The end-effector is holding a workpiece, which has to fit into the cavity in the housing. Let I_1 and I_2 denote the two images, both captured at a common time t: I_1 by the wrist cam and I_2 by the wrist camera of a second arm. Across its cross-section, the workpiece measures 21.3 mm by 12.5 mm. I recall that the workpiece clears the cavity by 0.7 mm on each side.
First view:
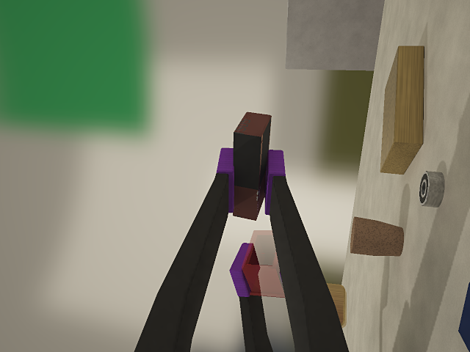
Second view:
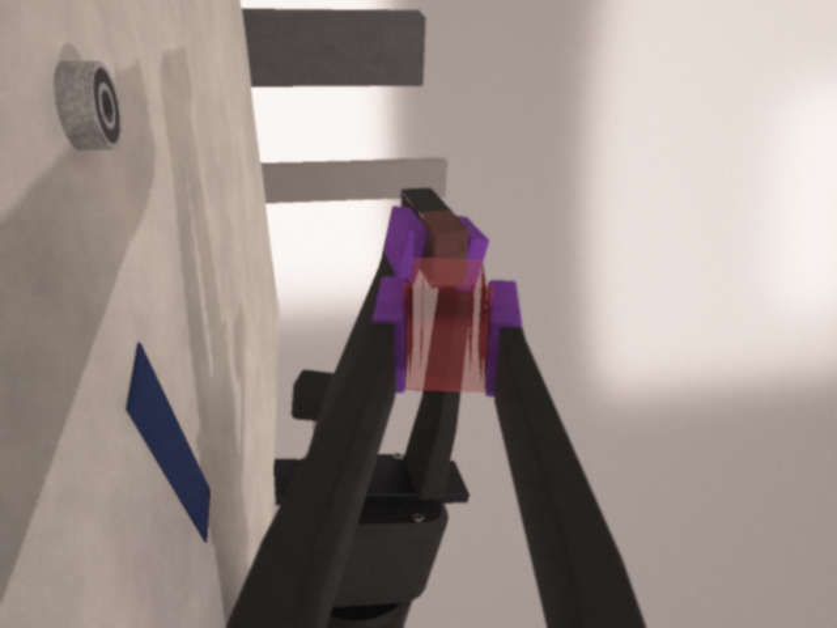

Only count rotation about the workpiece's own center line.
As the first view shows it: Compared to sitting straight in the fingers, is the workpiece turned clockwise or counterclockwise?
Clockwise
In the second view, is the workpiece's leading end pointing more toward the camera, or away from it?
Toward
